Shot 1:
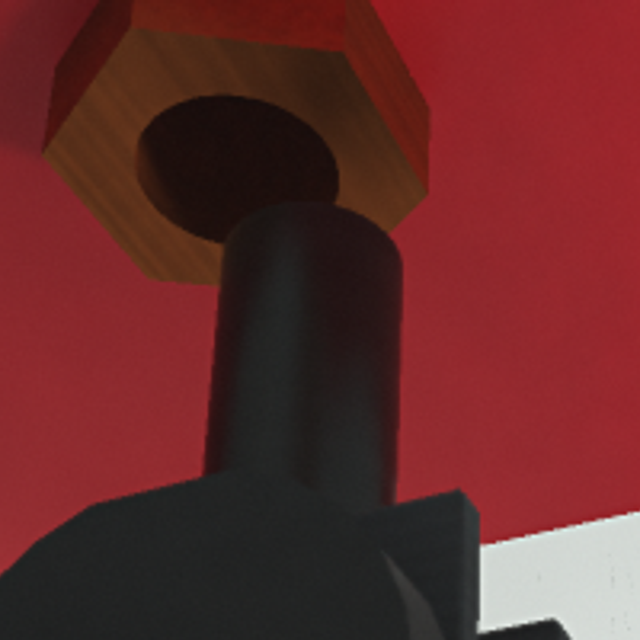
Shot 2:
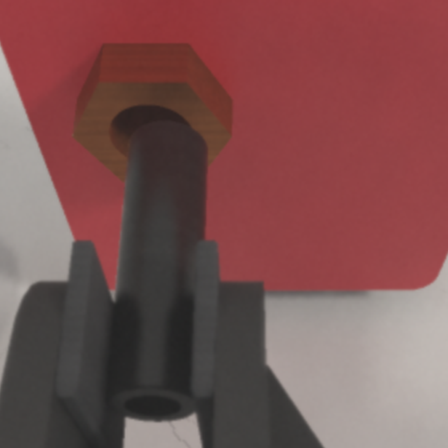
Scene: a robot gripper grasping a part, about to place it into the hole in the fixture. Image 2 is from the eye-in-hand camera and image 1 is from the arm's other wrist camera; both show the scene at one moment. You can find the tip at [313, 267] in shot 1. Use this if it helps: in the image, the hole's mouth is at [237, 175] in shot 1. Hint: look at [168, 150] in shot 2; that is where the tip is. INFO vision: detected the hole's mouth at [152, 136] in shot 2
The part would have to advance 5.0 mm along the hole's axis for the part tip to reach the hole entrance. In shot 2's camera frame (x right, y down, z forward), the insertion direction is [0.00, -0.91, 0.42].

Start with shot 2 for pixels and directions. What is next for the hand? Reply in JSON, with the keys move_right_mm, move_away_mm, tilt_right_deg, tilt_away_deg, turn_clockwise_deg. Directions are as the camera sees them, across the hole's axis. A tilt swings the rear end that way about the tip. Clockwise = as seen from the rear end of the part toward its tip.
{"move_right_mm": -2.0, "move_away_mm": 3.6, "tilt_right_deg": 0, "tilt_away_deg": 0, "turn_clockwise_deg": 0}
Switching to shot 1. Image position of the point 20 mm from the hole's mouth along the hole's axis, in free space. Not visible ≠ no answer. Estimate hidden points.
[209, 501]
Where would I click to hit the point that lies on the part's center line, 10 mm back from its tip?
[303, 429]
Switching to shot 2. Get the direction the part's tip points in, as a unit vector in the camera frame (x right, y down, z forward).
[0.00, -0.91, 0.42]
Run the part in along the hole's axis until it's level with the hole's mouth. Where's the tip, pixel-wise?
[170, 117]
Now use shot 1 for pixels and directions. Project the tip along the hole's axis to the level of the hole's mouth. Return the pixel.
[317, 192]
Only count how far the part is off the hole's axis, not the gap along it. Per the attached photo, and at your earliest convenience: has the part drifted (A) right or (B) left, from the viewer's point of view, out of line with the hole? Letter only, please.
A
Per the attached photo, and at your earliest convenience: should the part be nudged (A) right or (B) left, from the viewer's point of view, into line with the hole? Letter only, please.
B
